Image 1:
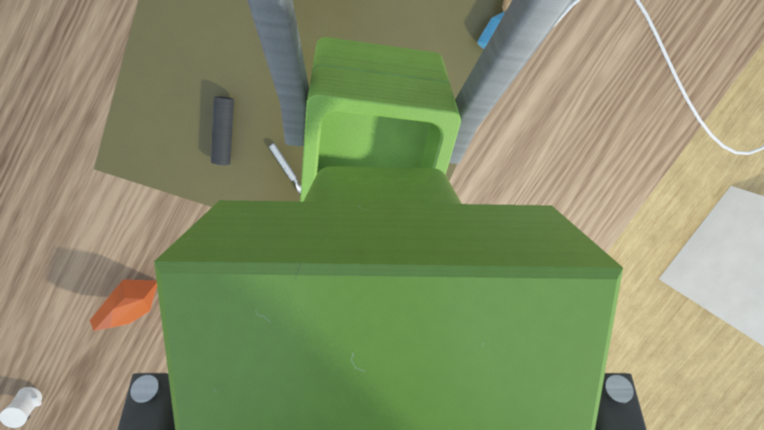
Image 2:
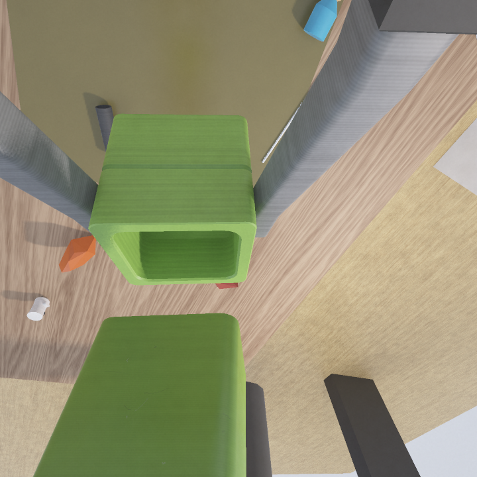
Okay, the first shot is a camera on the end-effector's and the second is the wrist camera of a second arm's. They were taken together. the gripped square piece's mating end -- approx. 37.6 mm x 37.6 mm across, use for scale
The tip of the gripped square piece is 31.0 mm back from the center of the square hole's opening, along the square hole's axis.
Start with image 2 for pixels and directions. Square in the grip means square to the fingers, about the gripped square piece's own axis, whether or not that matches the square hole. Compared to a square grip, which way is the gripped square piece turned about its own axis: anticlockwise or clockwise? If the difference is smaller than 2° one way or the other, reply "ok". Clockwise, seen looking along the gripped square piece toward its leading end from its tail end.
ok
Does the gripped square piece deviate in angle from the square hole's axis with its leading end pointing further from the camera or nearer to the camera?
further
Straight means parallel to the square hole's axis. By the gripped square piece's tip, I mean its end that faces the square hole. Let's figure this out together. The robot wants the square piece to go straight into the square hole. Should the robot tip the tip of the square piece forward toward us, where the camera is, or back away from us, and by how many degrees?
Forward toward us, 22 degrees.
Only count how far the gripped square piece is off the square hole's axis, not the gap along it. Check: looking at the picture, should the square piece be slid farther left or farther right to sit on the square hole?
Farther left
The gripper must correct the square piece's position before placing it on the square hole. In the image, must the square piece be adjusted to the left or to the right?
To the left
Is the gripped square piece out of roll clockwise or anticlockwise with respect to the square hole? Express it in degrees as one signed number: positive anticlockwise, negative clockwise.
7
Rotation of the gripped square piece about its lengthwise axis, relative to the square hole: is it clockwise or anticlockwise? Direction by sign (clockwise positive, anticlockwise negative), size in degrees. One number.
-7
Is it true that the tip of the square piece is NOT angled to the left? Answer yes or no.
yes
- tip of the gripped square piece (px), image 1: (380,231)
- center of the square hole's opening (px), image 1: (375,168)
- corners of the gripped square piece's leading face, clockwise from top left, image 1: (313,166), (449,168), (442,291), (316,289)
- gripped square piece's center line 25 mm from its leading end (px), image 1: (381,265)
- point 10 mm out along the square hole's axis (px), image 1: (376,186)
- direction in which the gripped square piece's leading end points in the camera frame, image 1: [-0.01, -0.30, 0.95]
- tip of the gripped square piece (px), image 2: (180,353)
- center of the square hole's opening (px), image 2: (182,260)
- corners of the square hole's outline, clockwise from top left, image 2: (107,233), (240,231), (234,278), (139,281)
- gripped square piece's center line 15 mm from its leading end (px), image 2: (170,407)
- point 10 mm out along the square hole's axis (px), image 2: (181,287)
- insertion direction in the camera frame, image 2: [-0.05, -0.87, 0.48]
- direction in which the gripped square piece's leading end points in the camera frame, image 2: [0.02, -0.62, 0.78]
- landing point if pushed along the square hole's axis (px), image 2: (184,260)
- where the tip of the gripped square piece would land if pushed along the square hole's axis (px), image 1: (377,168)
